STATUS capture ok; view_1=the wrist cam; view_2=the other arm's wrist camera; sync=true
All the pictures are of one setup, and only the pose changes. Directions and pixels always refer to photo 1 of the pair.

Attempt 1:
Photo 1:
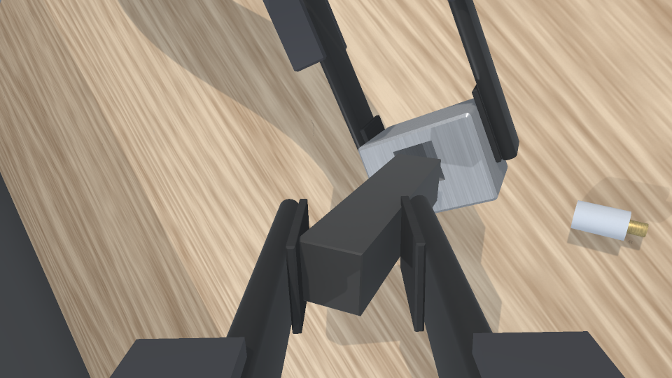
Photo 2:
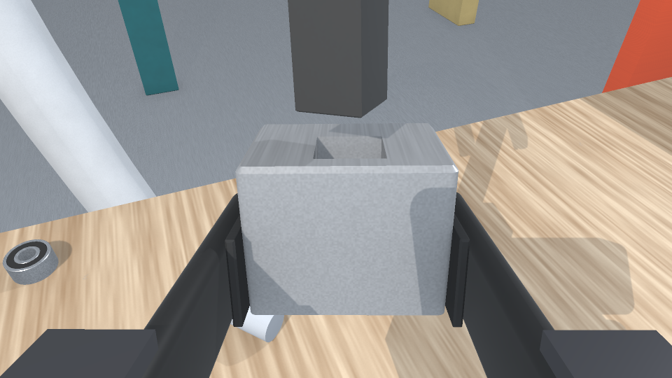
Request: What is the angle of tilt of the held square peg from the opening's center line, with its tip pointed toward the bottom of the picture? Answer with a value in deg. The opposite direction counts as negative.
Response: 2
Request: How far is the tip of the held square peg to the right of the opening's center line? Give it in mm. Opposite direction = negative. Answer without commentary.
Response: 2
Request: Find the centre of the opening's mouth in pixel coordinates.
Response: [418, 165]
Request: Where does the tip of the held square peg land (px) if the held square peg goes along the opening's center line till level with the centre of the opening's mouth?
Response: [424, 169]

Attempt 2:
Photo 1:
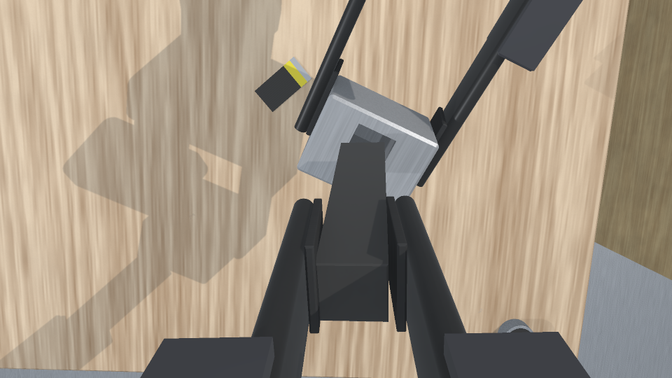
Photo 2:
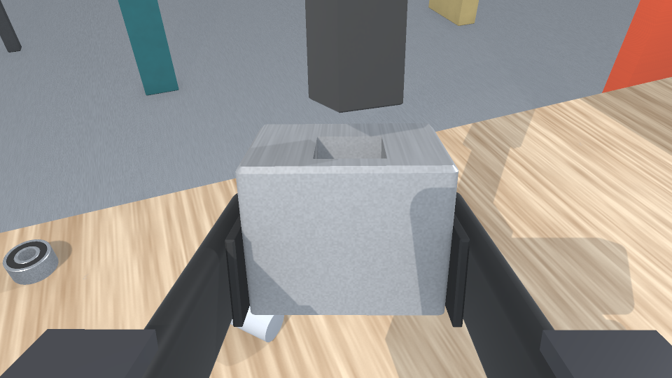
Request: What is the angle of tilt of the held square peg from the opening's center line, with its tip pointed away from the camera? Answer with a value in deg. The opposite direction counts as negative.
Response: 0
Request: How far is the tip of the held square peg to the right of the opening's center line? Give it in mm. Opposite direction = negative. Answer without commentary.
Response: -2
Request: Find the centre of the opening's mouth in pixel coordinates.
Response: [368, 149]
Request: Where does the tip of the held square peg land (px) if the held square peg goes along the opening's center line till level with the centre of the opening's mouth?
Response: [363, 152]

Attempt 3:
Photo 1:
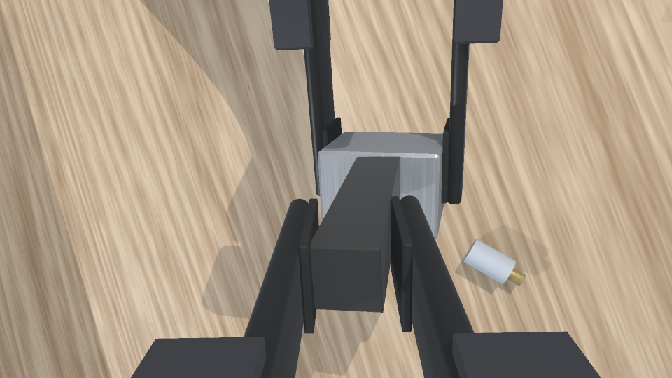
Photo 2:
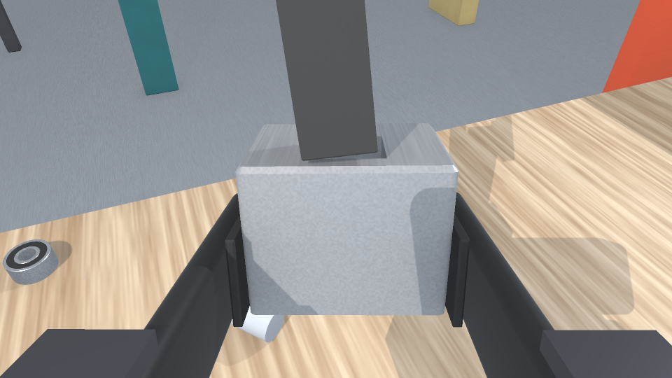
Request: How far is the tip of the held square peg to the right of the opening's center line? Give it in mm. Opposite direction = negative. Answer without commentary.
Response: 2
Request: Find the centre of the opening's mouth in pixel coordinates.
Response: [374, 187]
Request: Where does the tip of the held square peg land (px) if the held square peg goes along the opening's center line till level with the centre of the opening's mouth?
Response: [380, 175]

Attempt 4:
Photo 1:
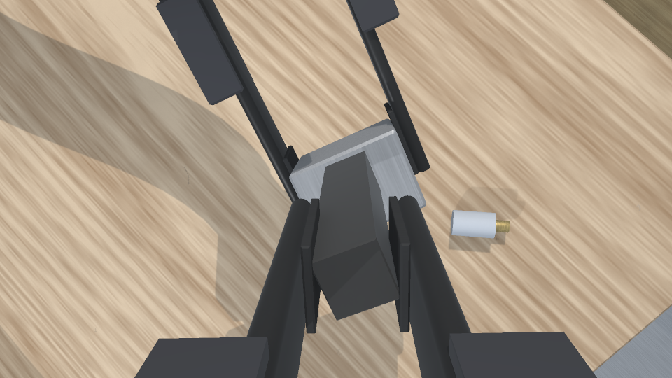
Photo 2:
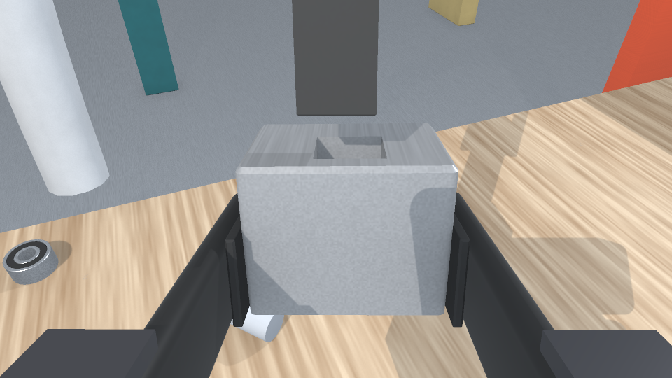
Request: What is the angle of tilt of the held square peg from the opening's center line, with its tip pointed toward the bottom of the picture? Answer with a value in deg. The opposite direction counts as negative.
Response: -3
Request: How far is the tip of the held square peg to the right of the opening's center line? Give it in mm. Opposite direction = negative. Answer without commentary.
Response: 0
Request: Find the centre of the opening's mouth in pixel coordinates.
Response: [352, 184]
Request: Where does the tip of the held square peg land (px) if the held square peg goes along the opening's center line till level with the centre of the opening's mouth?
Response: [353, 170]
